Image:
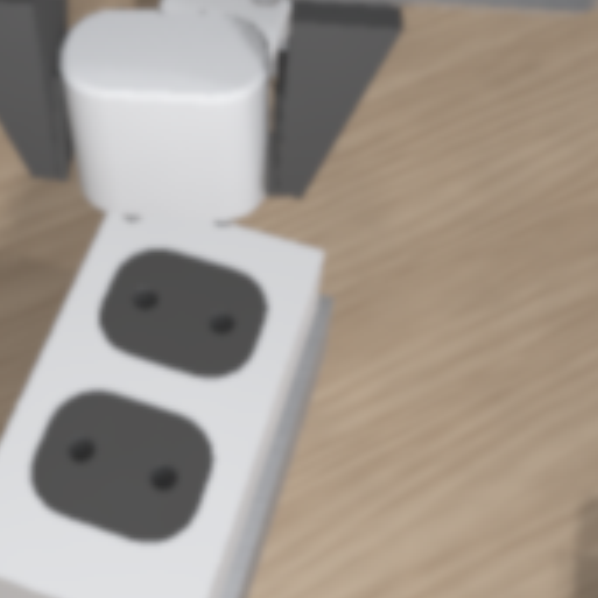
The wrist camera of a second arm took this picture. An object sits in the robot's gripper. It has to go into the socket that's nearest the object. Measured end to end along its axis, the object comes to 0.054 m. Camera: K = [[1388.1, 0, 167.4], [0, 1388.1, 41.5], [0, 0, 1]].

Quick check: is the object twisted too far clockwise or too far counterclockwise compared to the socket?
counterclockwise
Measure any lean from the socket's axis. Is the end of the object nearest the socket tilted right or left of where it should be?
right
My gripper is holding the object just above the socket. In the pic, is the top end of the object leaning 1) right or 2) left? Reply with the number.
2
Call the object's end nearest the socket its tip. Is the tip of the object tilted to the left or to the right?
The tip is tilted to the right.
